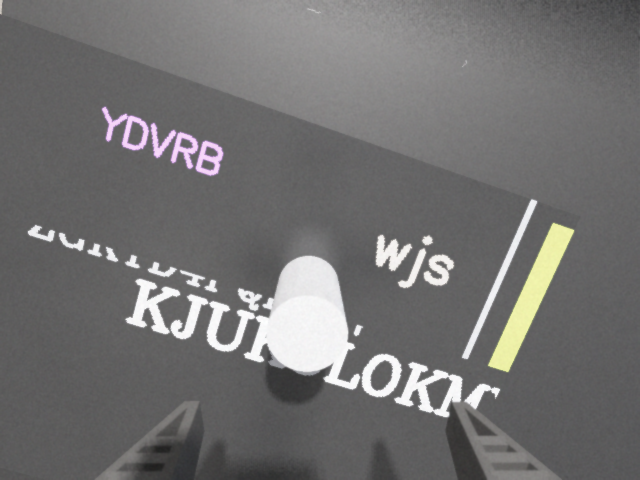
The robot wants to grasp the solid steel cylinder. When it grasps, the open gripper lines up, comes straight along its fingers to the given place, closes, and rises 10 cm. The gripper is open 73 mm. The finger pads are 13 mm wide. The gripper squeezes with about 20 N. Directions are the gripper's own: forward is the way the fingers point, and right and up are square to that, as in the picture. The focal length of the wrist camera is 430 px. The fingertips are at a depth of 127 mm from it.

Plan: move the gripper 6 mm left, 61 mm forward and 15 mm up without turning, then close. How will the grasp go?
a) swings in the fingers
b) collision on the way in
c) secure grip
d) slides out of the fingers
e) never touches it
c
